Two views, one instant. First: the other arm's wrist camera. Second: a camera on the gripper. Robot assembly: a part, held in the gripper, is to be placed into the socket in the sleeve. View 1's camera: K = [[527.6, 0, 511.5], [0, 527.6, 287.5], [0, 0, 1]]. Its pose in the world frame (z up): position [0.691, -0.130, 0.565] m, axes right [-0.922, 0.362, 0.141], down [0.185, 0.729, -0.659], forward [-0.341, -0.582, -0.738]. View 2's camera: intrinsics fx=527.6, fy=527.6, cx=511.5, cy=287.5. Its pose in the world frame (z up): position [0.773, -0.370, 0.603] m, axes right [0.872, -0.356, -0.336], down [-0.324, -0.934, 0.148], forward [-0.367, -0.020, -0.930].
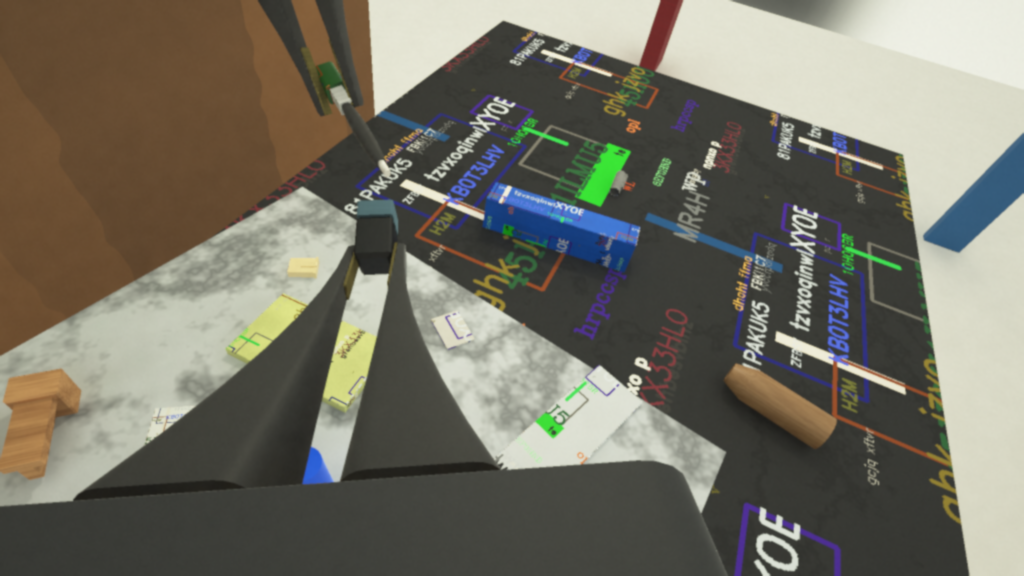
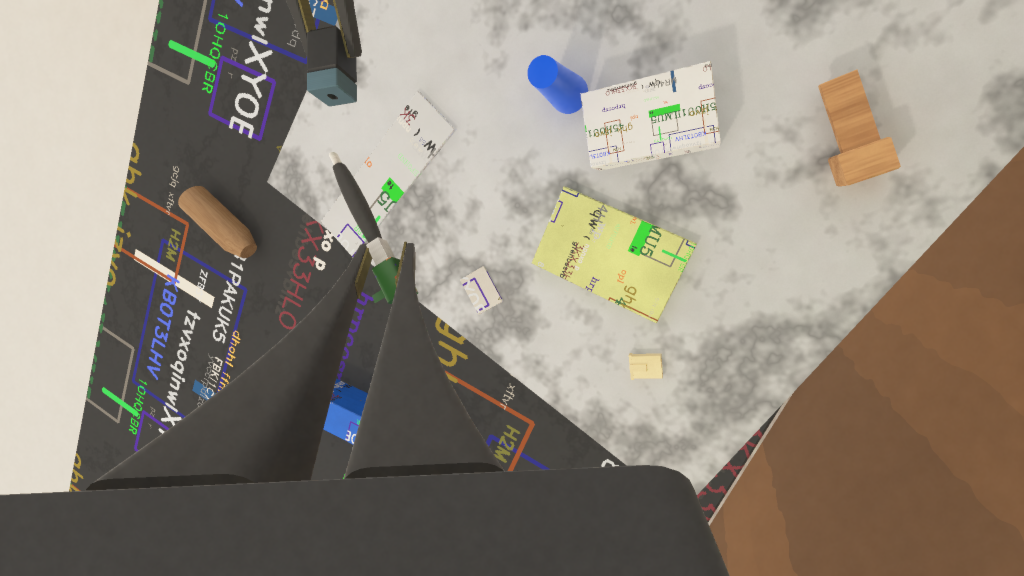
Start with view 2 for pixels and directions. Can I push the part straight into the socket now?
Not yet. Swing the part's rear end 22° to the left and 17° away from the viewer, pivoting on its tip. Shift the part 4.0 mm toward the viewer. Then guide it straight in.
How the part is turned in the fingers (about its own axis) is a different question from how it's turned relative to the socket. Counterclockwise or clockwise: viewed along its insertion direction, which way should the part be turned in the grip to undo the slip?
It should be turned clockwise in the grip.
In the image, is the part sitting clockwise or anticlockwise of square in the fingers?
anticlockwise
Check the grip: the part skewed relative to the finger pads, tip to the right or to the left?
Left
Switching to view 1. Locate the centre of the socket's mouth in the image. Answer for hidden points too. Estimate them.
[378, 211]
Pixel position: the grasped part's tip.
[387, 173]
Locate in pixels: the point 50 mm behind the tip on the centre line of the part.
[337, 92]
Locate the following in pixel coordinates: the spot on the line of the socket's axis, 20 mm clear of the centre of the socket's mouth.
[380, 169]
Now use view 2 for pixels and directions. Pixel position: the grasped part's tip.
[333, 154]
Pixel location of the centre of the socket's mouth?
[332, 96]
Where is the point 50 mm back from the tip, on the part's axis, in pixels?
[388, 266]
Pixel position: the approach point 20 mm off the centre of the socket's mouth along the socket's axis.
[332, 148]
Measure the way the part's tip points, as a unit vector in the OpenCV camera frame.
[-0.47, -0.85, 0.23]
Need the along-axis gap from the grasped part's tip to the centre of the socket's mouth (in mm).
20.9 mm
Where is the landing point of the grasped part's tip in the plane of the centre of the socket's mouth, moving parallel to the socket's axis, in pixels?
[333, 101]
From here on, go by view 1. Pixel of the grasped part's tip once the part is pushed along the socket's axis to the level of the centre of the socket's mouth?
[385, 216]
